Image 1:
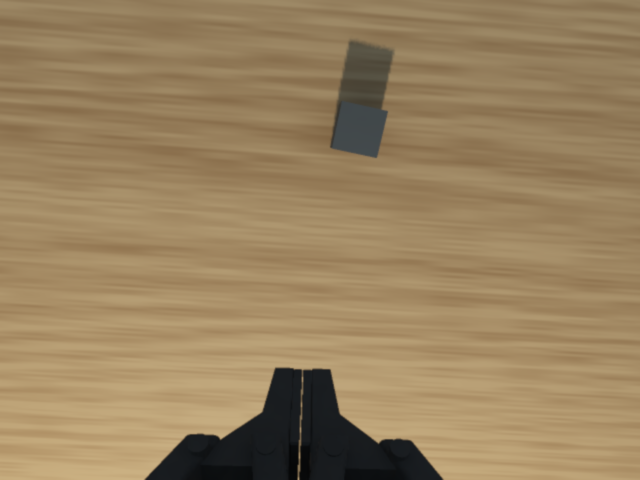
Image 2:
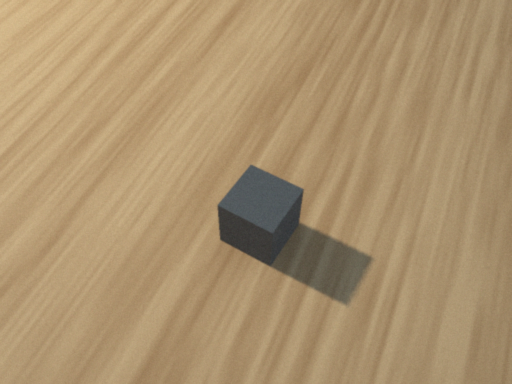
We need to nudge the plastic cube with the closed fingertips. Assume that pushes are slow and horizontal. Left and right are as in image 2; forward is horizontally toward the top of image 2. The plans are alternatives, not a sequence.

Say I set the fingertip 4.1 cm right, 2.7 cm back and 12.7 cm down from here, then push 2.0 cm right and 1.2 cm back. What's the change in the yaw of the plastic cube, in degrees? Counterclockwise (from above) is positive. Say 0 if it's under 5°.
-15

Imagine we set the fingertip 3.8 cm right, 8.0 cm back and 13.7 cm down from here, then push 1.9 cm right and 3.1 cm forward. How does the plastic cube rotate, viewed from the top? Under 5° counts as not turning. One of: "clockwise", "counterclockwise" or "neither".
clockwise

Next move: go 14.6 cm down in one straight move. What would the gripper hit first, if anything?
The table

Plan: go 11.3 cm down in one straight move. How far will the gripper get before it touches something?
All the way

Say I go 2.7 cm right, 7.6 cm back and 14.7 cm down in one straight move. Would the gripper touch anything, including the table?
Yes

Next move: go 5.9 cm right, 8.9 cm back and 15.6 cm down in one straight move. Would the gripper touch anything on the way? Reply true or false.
true
